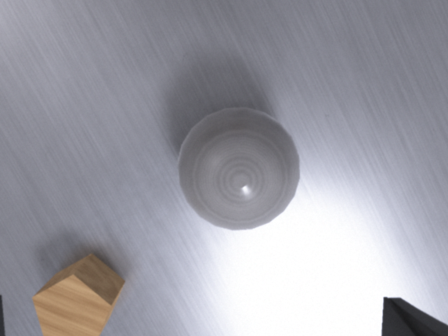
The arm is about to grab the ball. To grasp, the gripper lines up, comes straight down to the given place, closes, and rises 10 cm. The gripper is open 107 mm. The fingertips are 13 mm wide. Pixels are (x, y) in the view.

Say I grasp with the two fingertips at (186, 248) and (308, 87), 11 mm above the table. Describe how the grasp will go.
It's held firmly, and lifts cleanly.
